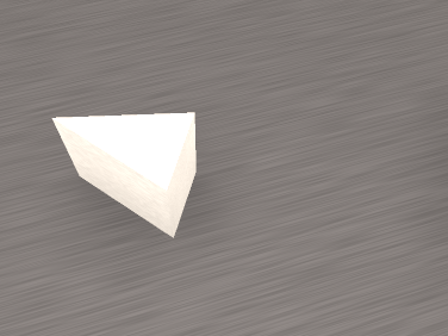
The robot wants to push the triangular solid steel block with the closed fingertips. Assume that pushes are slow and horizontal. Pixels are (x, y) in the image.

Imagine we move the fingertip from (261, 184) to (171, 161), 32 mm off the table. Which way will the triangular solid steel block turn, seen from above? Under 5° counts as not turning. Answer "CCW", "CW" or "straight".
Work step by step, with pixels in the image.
In the image, it goes mostly left.
The center of mass is at (144, 169). Projected to the push's height, it's at (140, 154).
The push's line passes through the center of mass.
Pushing left, through the center of mass, slides it with almost no turn.
Answer: straight
